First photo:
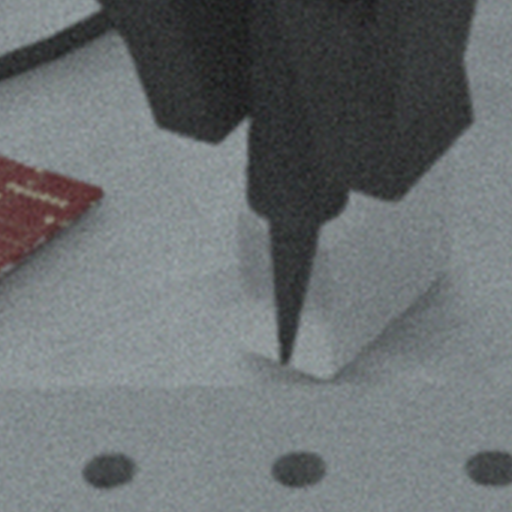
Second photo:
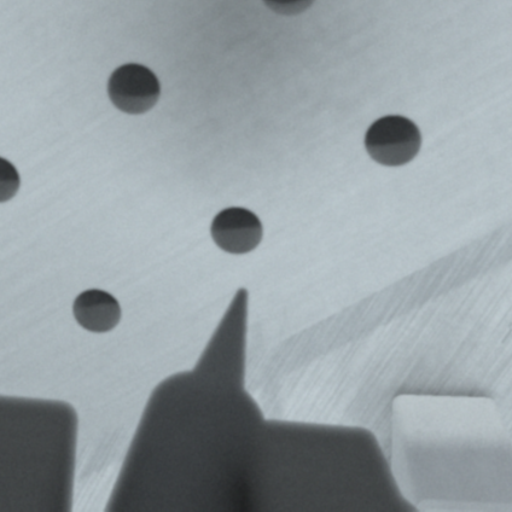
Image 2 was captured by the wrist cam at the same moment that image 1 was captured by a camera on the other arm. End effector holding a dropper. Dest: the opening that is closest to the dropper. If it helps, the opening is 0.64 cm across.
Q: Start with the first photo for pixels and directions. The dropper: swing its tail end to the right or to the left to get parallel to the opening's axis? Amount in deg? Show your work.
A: Tip at [285, 361]
20 mm back along its center line: [297, 196]
If it were straight, that would be at [277, 186]
The difference has a component of 18.8 px to the right
At about 10.56 px/mm, that's 18.8 / 10.56 = 1.8 mm
Its tail end leans asin(1.8 / 20) = 5° that way, so its tip points to the left
Final answer: Left, 5°

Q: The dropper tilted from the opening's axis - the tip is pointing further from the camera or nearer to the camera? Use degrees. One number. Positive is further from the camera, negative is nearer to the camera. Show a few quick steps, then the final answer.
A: Tip at [285, 361]
20 mm back along its center line: [297, 196]
If it were straight, that would be at [277, 186]
The difference has a component of 9.3 px nearer to the camera
At about 5.59 px/mm, that's 9.3 / 5.59 = 1.7 mm
Its tail end leans asin(1.7 / 20) = 5° that way, so its tip points further from the camera
Final answer: 5

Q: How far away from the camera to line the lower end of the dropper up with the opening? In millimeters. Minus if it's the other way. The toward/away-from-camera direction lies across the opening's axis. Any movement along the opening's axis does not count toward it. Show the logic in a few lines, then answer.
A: The first photo: tip at [285, 361], opening at [299, 469]
The second photo: tip at [242, 292], opening at [236, 230]
Let g be the gap along the axis, d the offset away from the first photo's camera, and s the offset to the right in the first photo
s ≈ -1.1 mm
In the first photo it looks 11.2 mm out along the axis: 0.77 g + 0.64 d = 11.2
In the second photo it looks 1.1 mm across the axis (right is positive): 0.67 d - 0.75 s = 1.1
Solving: g = 14.2 mm, d = 0.4 mm
Final answer: -0.4

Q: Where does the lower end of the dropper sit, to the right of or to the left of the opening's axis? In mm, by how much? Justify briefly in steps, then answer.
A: Tip at [285, 361], opening at [299, 469]
Gap along the axis ≈ 14.2 mm
Pushed straight in, it lands at [289, 467]
Its miss has a component of 9.8 px to the left
Scale that way ≈ 9.01 px/mm
Offset = 9.8 / 9.01 = 1.1 mm
Final answer: Left, 1.1 mm

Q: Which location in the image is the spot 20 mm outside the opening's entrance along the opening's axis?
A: [293, 315]

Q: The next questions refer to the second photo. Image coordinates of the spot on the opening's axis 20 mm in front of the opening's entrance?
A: [229, 328]

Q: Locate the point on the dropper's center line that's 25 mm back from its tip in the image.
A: [192, 469]

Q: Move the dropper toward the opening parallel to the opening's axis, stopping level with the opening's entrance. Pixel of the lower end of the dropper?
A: [245, 228]
